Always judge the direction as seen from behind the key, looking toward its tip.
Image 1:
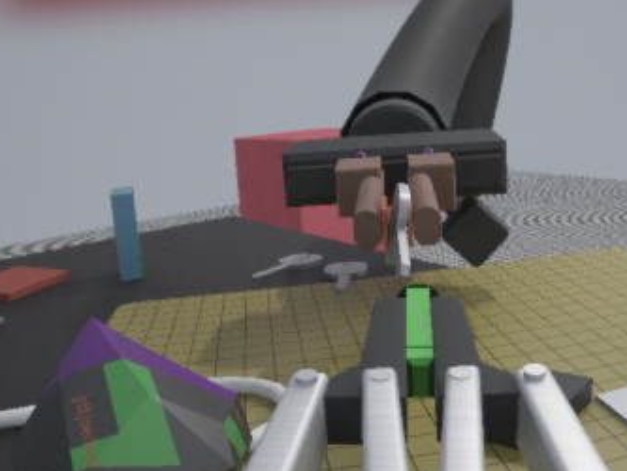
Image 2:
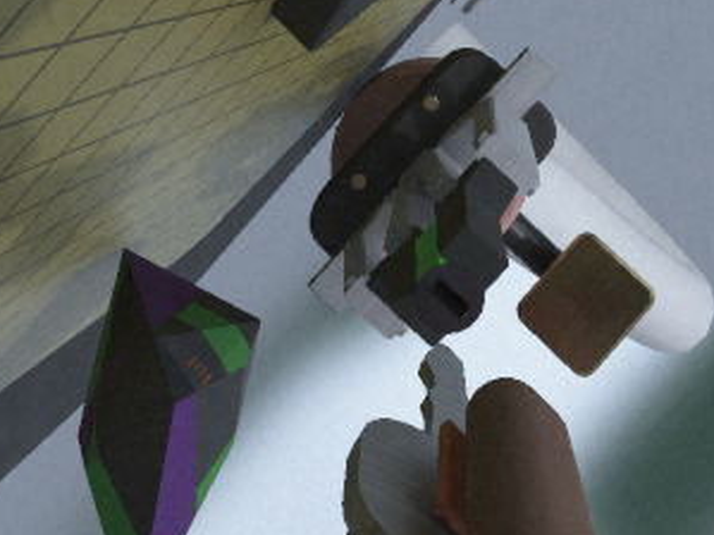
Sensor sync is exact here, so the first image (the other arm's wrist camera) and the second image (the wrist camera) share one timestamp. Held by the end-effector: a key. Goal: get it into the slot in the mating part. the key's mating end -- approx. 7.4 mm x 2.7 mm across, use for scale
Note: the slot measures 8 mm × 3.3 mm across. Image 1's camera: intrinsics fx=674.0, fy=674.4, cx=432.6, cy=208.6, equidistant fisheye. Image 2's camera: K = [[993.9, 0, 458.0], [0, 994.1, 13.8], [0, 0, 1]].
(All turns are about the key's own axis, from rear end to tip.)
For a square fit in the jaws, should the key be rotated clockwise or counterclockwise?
Clockwise
